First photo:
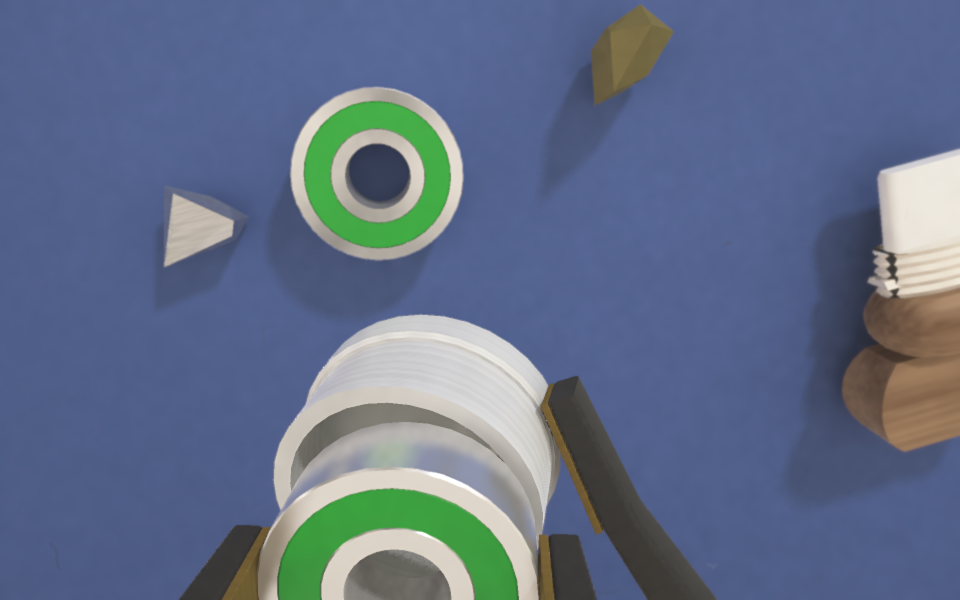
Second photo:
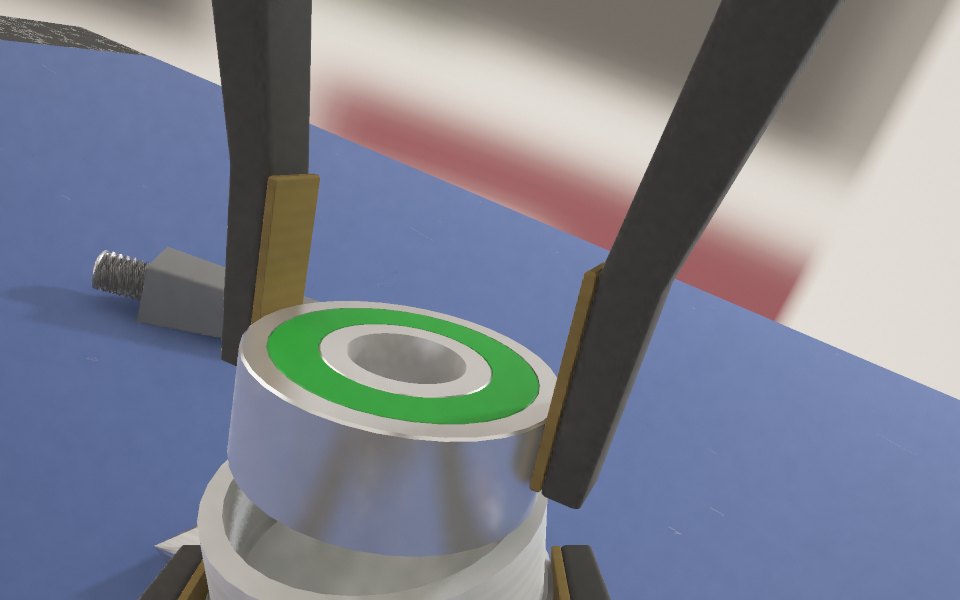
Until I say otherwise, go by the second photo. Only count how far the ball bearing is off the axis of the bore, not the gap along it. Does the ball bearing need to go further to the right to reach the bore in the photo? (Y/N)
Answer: N

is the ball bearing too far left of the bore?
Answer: no

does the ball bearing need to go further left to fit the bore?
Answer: yes

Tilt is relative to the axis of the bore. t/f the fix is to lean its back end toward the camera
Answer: true

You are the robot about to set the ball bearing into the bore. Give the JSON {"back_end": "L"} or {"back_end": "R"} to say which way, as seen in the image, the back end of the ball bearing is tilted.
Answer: {"back_end": "R"}

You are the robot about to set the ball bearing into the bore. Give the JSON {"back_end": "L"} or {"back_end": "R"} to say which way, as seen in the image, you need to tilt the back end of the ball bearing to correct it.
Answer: {"back_end": "L"}

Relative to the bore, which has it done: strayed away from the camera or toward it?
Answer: toward
